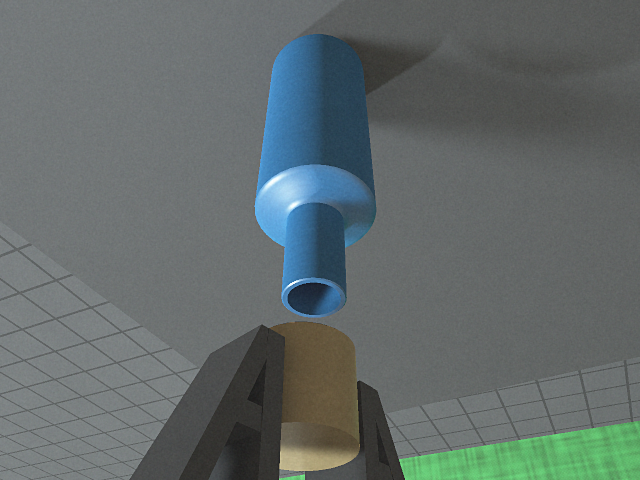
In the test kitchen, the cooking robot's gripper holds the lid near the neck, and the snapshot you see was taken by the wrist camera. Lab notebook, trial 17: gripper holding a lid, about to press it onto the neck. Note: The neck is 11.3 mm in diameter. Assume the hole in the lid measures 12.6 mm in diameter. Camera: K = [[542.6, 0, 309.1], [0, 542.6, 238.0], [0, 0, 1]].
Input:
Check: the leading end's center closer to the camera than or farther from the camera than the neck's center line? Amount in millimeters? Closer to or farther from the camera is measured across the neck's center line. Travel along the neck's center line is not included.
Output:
farther, 2 mm
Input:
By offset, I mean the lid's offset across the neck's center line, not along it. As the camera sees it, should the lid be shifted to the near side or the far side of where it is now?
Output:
the near side
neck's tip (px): [314, 299]
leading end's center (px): [303, 350]
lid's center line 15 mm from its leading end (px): [300, 440]
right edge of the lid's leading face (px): [355, 351]
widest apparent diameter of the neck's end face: 65 px
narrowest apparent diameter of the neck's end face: 39 px
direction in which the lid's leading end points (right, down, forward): [0.02, -0.73, 0.69]
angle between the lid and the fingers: 0.0°
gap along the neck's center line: 9 mm
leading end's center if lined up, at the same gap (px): [313, 345]
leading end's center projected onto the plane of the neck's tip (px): [304, 304]
